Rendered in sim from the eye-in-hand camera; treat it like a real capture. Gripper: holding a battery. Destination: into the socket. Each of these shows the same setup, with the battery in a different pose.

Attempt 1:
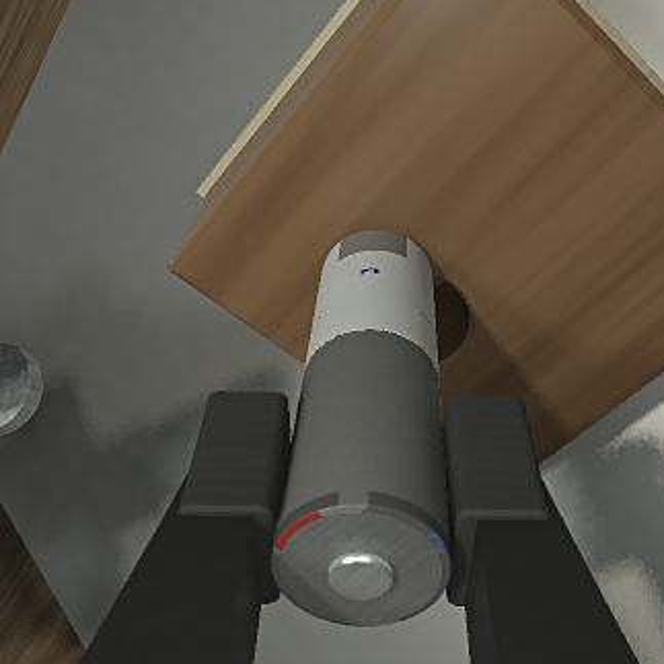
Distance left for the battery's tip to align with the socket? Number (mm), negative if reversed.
-7.7
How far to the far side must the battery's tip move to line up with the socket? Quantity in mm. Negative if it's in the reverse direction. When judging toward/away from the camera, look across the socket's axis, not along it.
11.3
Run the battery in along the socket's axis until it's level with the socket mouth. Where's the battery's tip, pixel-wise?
[377, 274]
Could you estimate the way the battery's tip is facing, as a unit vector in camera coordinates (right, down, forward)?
[0.03, -0.56, 0.83]
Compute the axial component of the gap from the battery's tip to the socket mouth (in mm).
2.0

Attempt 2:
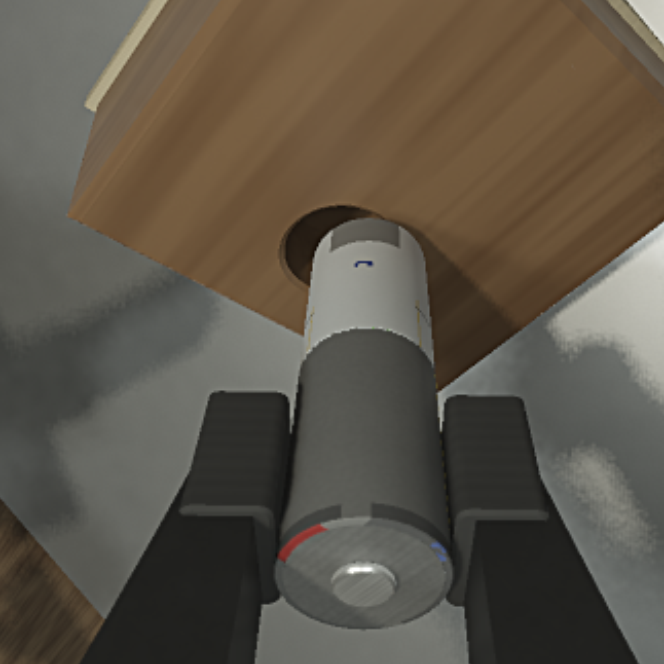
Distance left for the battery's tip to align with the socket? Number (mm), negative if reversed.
5.2
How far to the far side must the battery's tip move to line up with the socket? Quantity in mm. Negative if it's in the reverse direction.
0.8
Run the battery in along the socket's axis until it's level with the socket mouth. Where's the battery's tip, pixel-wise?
[366, 248]
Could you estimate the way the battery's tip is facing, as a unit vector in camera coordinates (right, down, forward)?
[0.00, -0.61, 0.79]
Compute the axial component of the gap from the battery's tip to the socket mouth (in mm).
5.5

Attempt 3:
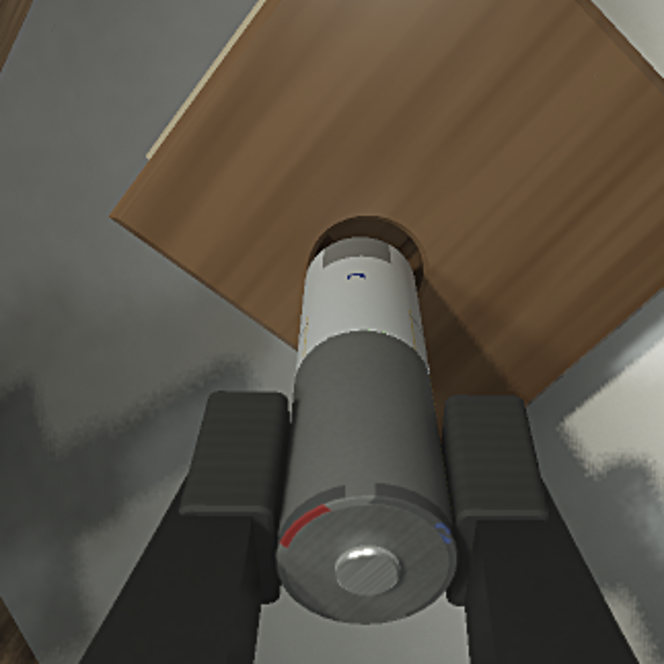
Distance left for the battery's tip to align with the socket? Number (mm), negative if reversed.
-1.5
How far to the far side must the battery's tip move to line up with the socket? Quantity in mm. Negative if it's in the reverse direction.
-1.6
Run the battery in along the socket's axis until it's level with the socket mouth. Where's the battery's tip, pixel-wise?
[360, 280]
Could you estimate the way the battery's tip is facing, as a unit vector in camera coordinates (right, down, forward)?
[-0.03, -0.53, 0.85]
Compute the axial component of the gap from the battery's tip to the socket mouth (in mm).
3.1

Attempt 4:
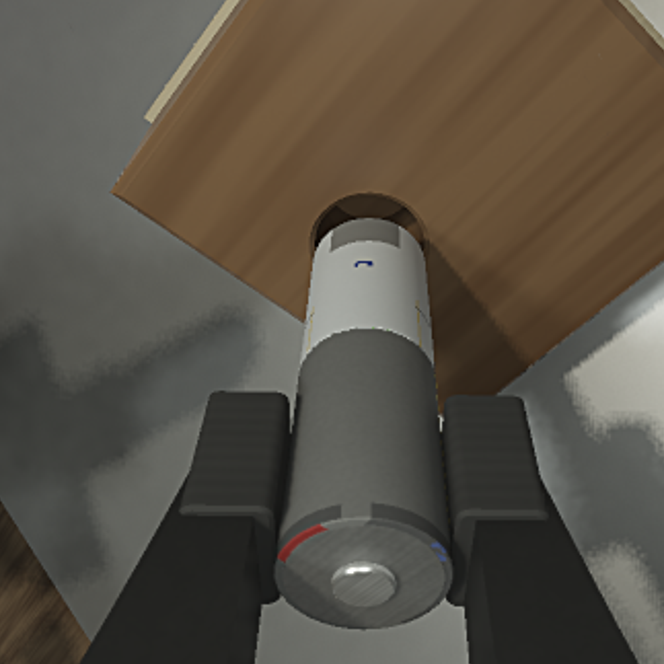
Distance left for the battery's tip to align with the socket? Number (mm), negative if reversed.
0.0
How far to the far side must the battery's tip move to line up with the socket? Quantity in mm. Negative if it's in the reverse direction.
0.0
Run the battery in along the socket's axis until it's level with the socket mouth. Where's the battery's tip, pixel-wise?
[369, 248]
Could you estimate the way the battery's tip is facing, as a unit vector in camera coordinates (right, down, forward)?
[0.00, -0.61, 0.79]
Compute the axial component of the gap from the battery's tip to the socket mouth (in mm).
7.3

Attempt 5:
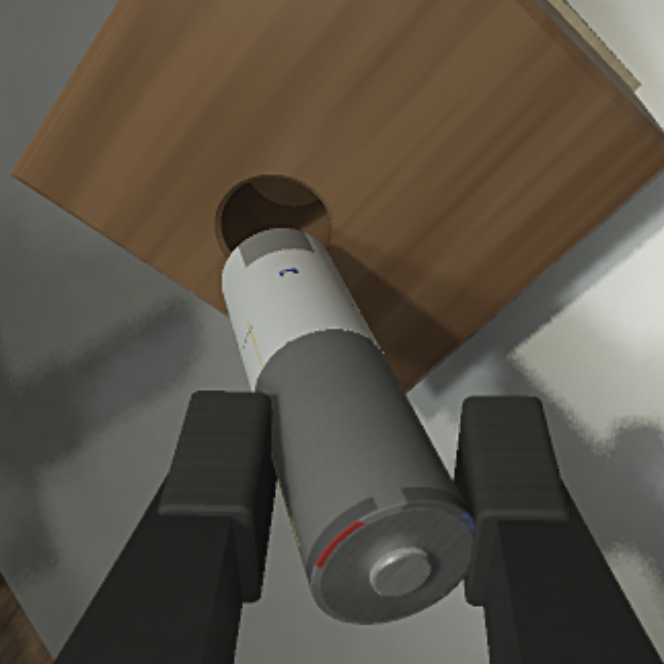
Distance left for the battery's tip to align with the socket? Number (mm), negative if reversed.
2.1
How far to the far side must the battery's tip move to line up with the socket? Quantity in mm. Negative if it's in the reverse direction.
-4.4
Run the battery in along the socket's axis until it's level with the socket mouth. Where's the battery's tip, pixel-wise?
[282, 253]
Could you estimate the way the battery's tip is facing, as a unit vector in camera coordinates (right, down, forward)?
[-0.30, -0.56, 0.77]
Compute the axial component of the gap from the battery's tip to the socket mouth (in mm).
9.4
